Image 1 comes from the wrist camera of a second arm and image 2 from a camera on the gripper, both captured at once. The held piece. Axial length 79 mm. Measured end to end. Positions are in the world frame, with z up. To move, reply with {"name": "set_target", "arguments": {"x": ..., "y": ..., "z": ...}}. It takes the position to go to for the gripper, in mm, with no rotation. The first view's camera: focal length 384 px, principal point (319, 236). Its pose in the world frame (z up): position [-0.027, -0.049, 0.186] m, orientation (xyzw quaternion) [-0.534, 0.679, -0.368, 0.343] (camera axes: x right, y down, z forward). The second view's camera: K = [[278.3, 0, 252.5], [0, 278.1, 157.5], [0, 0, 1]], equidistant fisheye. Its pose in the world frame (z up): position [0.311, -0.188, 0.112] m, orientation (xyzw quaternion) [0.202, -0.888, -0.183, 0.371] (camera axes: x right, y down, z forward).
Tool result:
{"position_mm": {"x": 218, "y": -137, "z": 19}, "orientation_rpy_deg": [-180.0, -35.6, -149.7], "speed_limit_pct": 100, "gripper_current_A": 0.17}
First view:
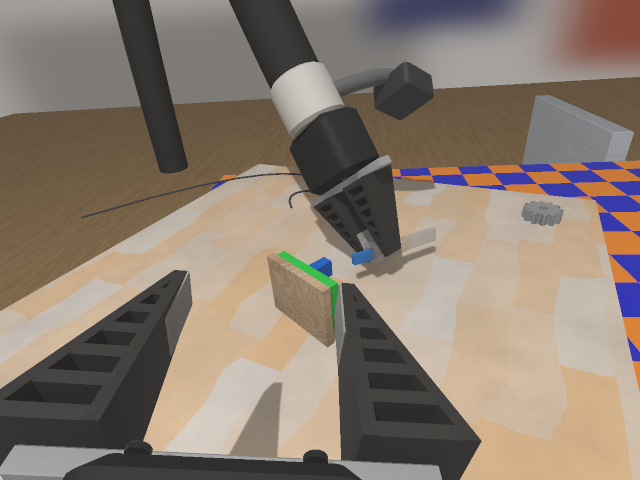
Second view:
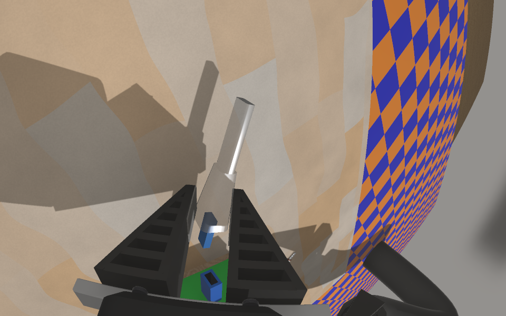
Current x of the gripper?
218
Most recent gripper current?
0.17 A
